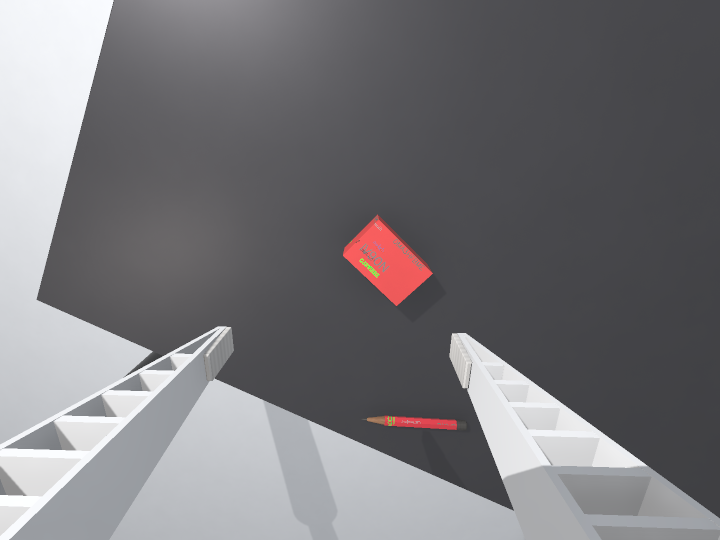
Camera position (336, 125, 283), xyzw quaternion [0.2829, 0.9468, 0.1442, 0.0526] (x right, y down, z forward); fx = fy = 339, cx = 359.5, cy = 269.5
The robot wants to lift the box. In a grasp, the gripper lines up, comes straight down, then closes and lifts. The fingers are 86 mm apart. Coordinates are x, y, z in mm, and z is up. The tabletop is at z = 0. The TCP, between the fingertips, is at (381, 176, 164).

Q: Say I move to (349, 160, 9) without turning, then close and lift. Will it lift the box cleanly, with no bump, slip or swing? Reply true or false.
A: false

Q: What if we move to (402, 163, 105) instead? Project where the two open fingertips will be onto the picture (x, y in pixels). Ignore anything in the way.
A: (229, 288) and (381, 292)

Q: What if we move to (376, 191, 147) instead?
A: (276, 340) and (467, 345)

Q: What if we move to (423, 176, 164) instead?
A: (155, 387) and (360, 393)

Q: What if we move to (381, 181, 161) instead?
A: (243, 344) and (454, 349)
